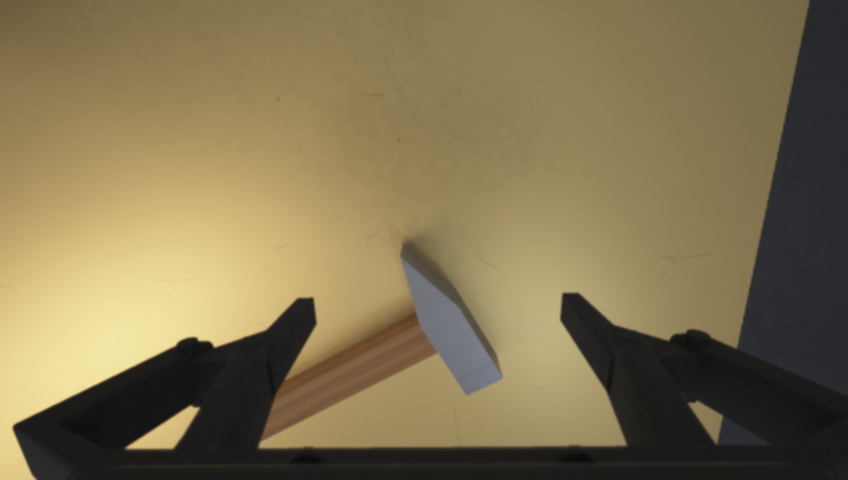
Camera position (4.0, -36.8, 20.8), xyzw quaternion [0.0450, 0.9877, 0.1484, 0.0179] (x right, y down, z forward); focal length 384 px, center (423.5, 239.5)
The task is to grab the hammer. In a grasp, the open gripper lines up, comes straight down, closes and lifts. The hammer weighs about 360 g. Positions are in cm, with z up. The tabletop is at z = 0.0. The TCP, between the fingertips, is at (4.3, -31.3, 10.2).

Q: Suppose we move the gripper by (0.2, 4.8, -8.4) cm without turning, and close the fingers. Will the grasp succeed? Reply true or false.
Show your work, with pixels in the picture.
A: Open fingertips: (371, 317) and (507, 315)
Their height above the table: 1.9 cm
Way in: clear.
The fingers overlap it by 0.5 cm from their tips.
Width at the pads: 2.8 cm
Once gripped, the pads press on it about 10° from head-on.
Weight: about 360 g
Center of mass: (431, 336), 1.8 cm horizontally from the middle of where it's gripped
The pads can hold that.
Answer: true

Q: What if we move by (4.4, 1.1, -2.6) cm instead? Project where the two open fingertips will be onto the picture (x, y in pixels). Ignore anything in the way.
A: (228, 312) and (422, 309)

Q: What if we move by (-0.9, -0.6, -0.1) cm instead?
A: (342, 289) and (590, 284)

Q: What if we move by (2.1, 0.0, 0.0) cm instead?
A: (249, 316) and (491, 312)

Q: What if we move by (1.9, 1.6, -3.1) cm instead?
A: (299, 313) and (486, 310)
